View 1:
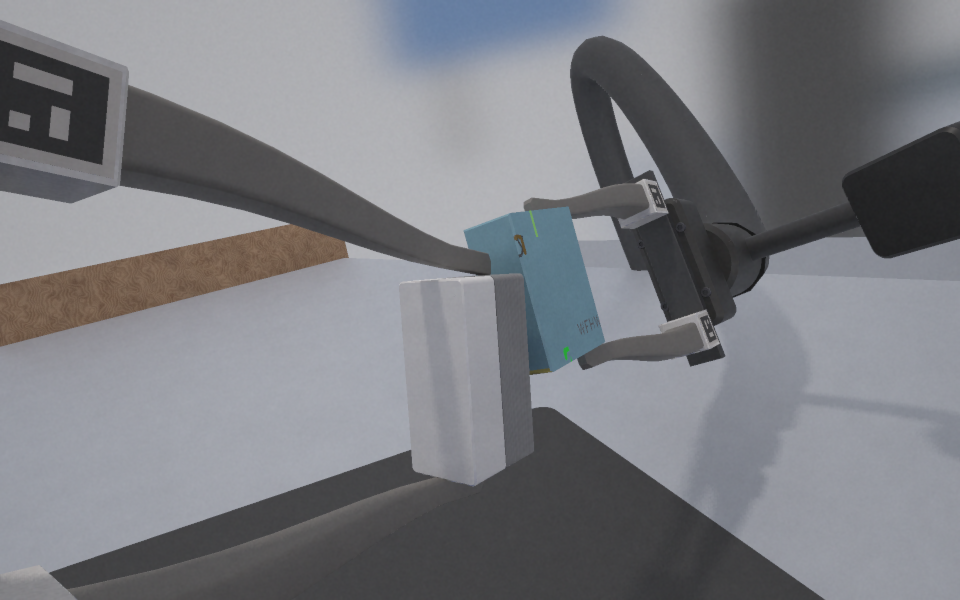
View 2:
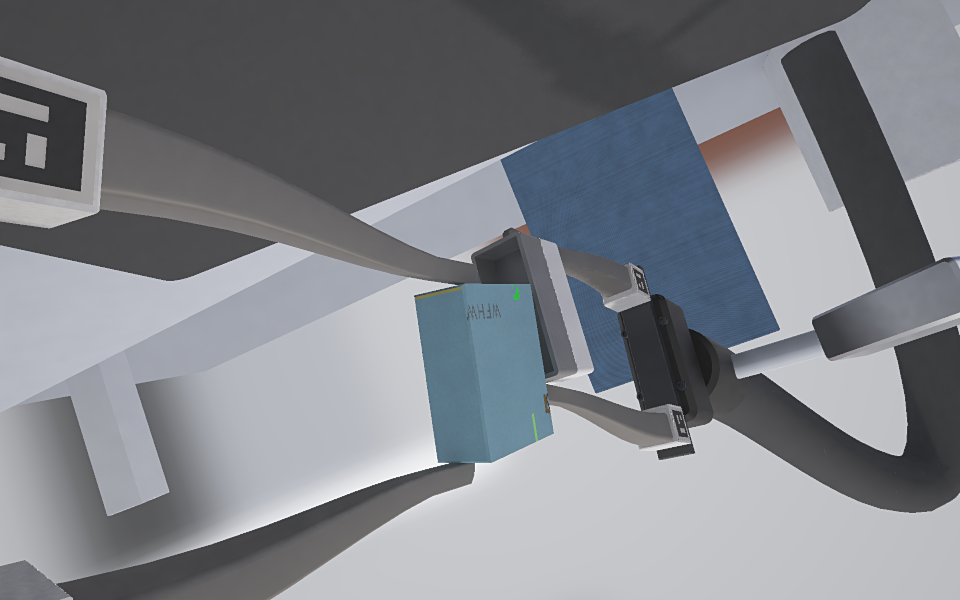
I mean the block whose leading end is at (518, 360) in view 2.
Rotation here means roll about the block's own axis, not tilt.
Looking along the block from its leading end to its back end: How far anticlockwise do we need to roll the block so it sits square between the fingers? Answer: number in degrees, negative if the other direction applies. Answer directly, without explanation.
+8
